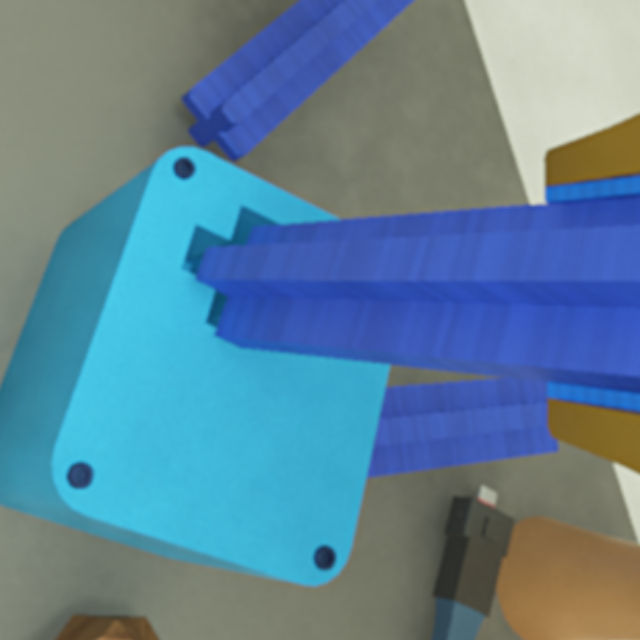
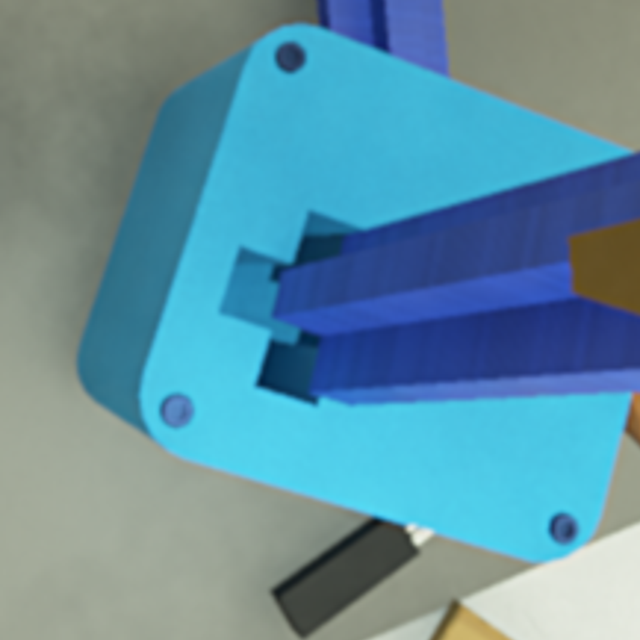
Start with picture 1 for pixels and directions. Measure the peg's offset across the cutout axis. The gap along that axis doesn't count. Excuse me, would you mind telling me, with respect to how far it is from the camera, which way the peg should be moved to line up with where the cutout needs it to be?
Farther from the camera
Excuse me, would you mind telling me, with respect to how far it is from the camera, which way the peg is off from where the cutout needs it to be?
Too near the camera
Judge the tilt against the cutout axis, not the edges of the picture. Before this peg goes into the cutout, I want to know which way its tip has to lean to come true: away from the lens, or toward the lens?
Away from the lens
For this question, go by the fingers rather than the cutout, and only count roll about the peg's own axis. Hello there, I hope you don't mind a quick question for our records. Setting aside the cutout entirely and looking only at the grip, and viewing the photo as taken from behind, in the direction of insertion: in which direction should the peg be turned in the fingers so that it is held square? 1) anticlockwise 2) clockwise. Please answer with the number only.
1
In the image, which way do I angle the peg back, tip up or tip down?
Tip down
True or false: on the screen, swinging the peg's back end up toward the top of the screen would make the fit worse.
False
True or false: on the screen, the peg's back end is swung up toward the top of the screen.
False
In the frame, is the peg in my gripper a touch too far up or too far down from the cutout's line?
down
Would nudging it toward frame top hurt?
No
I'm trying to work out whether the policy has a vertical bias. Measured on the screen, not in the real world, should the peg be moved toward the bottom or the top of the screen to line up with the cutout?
Top
